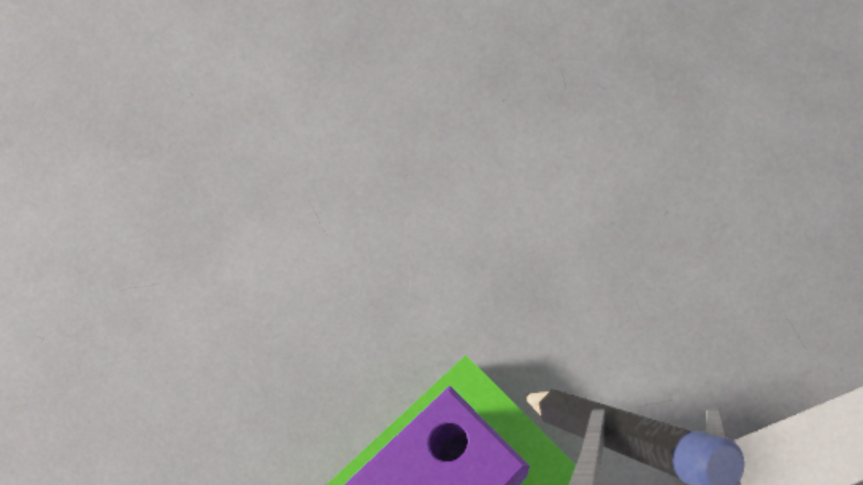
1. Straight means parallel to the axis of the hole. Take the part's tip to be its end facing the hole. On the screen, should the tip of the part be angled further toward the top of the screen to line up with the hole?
No
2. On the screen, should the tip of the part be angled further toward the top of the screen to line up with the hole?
No
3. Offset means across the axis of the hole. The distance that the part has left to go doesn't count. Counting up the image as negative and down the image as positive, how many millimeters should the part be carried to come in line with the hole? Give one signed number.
+6.9 mm
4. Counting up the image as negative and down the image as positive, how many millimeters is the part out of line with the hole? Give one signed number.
-6.9 mm
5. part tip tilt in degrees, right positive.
-19
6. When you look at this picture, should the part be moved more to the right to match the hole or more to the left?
left
